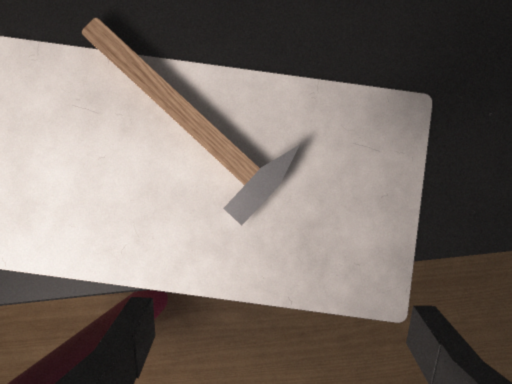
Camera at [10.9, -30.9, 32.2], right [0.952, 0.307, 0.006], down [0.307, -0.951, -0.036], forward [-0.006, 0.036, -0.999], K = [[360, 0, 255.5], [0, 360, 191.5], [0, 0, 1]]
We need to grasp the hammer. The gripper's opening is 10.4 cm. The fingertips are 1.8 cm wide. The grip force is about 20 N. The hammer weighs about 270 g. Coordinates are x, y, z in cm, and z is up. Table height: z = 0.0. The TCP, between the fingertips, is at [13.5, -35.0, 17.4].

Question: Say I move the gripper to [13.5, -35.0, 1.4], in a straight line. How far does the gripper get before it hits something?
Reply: All the way

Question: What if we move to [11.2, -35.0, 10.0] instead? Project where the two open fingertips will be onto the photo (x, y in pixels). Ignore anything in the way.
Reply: [151, 268] and [322, 273]

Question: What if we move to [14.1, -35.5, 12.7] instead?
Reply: [186, 302] and [380, 307]

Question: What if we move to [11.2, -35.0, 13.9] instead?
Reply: [130, 281] and [336, 287]

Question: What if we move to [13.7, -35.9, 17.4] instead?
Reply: [154, 338] and [410, 346]
